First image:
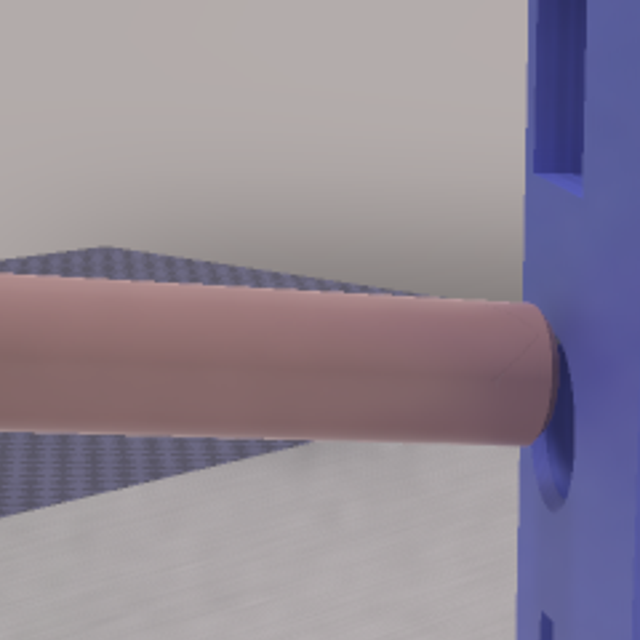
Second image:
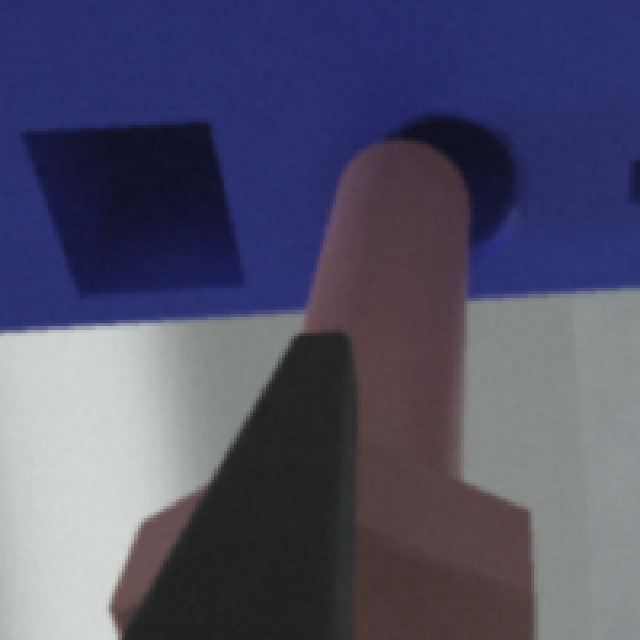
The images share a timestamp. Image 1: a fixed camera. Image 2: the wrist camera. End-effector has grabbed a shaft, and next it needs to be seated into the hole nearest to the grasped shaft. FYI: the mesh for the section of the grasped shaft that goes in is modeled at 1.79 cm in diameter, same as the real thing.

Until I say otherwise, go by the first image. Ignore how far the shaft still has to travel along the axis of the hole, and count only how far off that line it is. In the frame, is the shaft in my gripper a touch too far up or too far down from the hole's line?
up

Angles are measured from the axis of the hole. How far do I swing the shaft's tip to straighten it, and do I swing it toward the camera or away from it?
6.6°, toward the camera

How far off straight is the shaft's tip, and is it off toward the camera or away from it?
6.6°, away from the camera

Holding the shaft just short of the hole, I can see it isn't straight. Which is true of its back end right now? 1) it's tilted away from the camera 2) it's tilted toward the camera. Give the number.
2

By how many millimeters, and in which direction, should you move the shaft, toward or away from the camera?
1.3 mm away from the camera

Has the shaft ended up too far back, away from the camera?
No

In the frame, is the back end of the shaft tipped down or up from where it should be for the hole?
up
